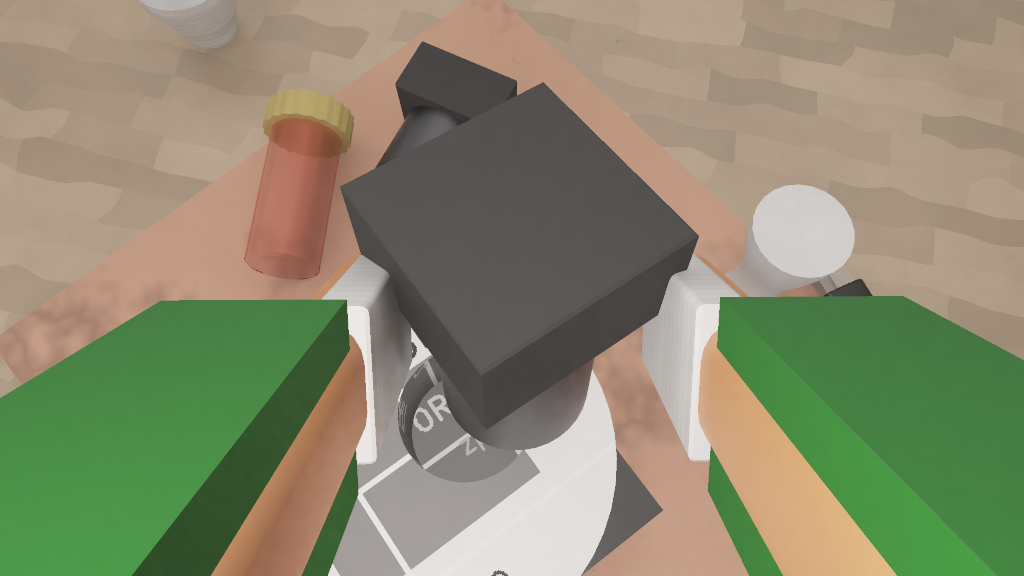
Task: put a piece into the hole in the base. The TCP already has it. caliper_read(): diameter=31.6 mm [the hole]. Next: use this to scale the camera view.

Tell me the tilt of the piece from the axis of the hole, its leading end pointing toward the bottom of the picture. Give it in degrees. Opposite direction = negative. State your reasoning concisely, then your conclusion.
Leading end at (515, 380)
50 mm back along its center line: (516, 252)
If it were straight, that would be at (515, 311)
The difference has a component of 60.8 px toward the top of the picture
At about 5.97 px/mm, that's 60.8 / 5.97 = 10.2 mm
Its tail end leans asin(10.2 / 50) = 12° that way, so its leading end points toward the bottom of the picture
Final answer: 12
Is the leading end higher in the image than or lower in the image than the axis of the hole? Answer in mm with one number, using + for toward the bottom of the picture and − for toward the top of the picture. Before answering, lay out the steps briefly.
Leading end at (515, 380), hole at (465, 413)
Gap along the axis ≈ 15.7 mm
Pushed straight in, it lands at (515, 394)
Its miss has a component of 18.1 px toward the top of the picture
Scale that way ≈ 4.24 px/mm
Offset = 18.1 / 4.24 = 4.3 mm
Final answer: -4.3
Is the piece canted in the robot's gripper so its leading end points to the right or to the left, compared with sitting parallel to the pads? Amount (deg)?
0°
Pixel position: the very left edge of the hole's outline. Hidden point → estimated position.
(397, 412)
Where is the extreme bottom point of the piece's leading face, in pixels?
(515, 450)
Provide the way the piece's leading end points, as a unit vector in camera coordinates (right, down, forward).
[0.00, 0.52, 0.85]
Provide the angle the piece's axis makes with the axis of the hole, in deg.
12°
